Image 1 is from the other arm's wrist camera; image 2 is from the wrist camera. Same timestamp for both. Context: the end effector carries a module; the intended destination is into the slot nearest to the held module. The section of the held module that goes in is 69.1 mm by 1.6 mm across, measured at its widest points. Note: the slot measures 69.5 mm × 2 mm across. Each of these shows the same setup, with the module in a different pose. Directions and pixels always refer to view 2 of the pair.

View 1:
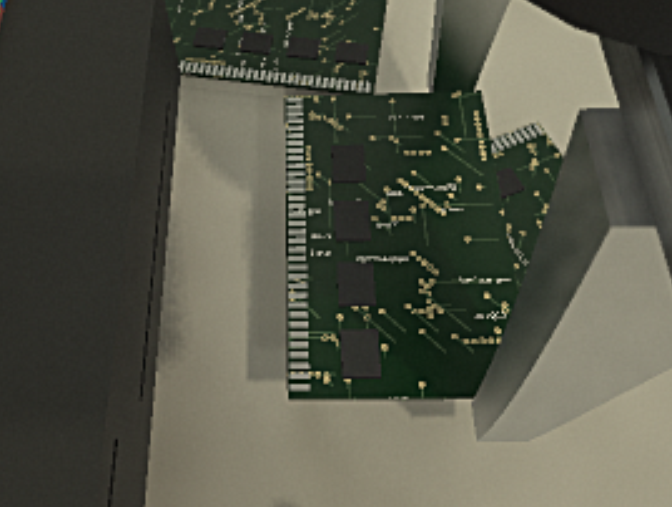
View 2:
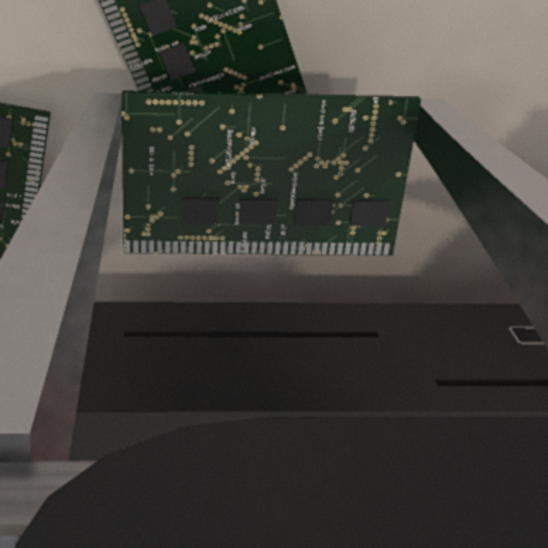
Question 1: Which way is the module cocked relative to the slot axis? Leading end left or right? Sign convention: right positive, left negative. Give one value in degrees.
0
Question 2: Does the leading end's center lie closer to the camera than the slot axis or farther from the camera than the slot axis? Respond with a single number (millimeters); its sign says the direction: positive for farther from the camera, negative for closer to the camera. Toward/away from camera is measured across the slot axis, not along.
0.0
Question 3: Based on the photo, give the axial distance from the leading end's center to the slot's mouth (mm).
27.1

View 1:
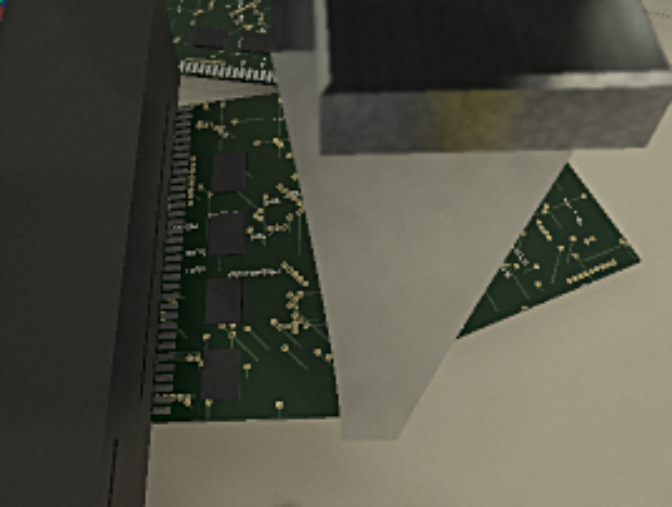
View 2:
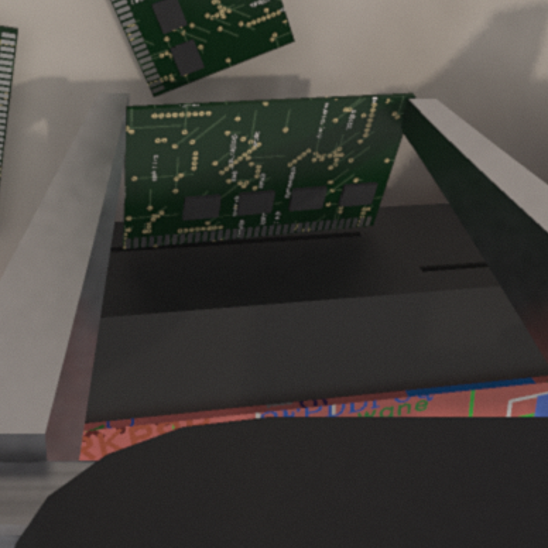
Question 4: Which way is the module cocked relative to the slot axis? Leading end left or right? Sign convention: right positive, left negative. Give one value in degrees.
-4
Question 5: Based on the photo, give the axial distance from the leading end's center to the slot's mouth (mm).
2.3

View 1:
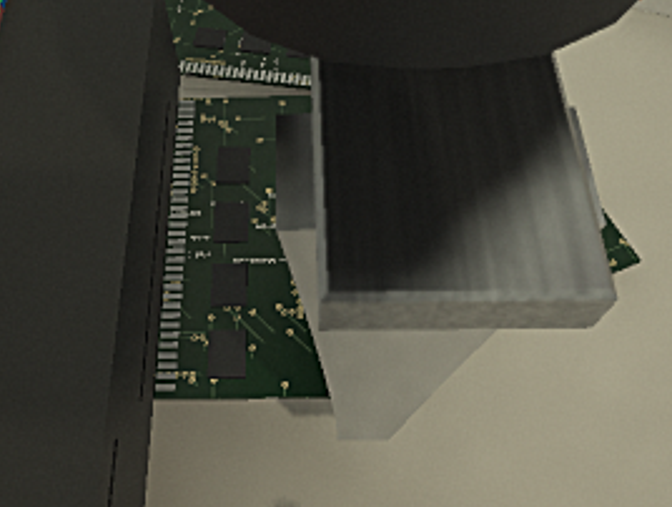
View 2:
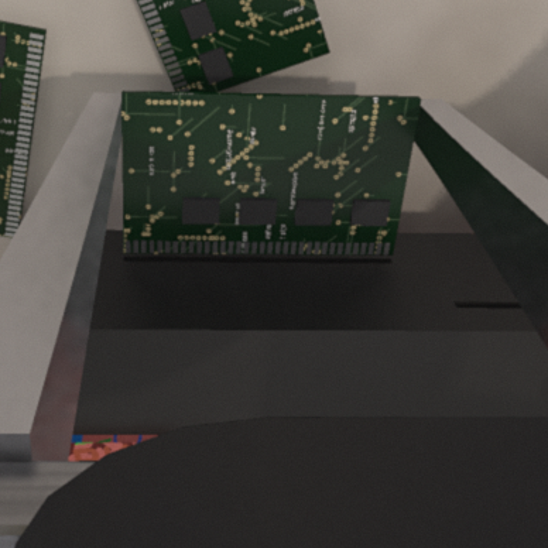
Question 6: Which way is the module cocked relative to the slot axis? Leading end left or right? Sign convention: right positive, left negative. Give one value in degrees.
0
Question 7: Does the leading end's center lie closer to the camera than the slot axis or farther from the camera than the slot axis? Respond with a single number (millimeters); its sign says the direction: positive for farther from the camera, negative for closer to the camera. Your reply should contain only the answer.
-0.1
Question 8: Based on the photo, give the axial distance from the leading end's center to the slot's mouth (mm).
2.3
